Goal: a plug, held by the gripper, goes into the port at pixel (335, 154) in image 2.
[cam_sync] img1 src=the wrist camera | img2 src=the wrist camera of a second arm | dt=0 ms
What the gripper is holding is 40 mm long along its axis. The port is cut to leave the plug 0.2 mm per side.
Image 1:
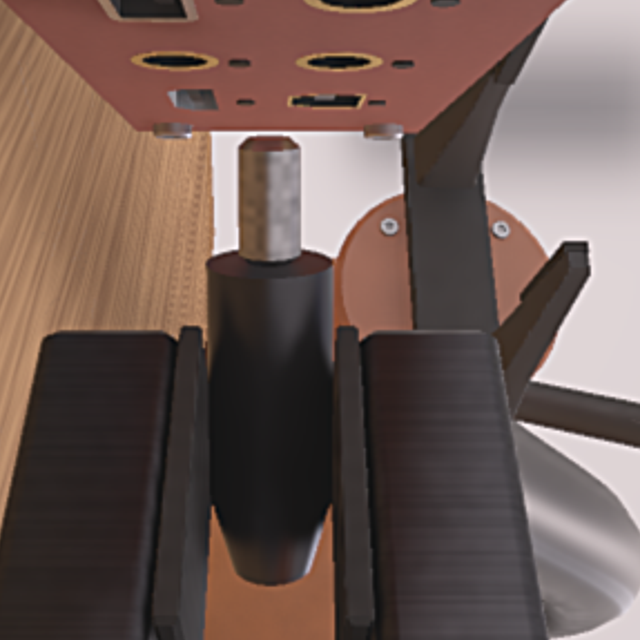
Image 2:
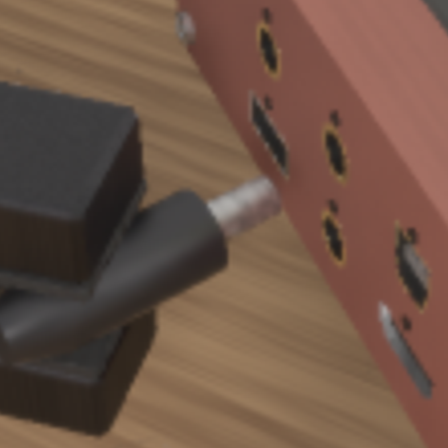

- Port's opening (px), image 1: (339, 61)
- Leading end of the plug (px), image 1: (268, 137)
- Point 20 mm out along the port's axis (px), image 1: (339, 286)
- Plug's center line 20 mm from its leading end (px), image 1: (270, 359)
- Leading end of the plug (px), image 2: (273, 193)
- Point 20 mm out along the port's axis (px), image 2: (182, 198)
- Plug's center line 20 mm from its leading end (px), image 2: (140, 262)
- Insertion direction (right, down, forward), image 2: [0.92, -0.28, 0.27]
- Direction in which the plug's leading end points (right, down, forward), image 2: [0.80, -0.44, 0.42]
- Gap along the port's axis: 7.2 mm
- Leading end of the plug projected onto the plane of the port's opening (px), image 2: (326, 177)
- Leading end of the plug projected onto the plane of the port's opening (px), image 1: (269, 55)
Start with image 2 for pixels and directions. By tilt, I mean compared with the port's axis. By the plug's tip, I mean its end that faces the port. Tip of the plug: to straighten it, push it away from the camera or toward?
Toward
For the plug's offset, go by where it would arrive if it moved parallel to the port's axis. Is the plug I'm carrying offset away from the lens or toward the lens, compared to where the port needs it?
It's offset away from the lens.
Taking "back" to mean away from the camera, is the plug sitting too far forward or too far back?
too far back
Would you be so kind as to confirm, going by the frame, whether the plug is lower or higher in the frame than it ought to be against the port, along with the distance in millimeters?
Lower, 2.5 mm
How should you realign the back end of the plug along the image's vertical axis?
Tilt it up
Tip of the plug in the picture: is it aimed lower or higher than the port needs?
higher
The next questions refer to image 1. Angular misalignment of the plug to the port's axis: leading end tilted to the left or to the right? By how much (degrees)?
0 degrees
